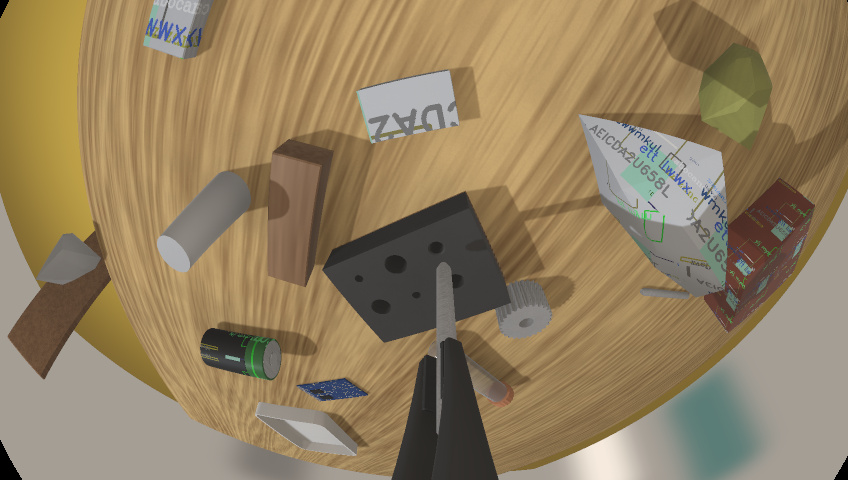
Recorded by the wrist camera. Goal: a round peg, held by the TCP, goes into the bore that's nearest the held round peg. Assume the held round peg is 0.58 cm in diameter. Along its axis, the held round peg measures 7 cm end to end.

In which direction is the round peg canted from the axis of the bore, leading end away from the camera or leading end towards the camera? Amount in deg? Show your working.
If it were straight, the round peg would be seen about 37° from end-on
It's seen about 32° from end-on
Its rear end leans 37 - 32 = 5° towards the camera, so its leading end points away from the camera
Answer: Away, 5°
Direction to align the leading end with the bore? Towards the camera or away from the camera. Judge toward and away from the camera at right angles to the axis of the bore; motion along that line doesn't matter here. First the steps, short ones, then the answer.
Leading end at x=443, y=265, bore at x=436, y=248
Gap along the axis ≈ 10.7 mm
Pushed straight in, it lands at x=443, y=250
Its miss has a component of 2.5 px away from the camera
Scale that way ≈ 1.94 px/mm
Offset = 2.5 / 1.94 = 1.3 mm
Answer: Towards
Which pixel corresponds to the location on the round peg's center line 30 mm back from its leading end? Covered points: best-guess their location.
x=445, y=315
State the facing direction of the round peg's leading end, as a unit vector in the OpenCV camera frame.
[0.02, -0.42, 0.91]
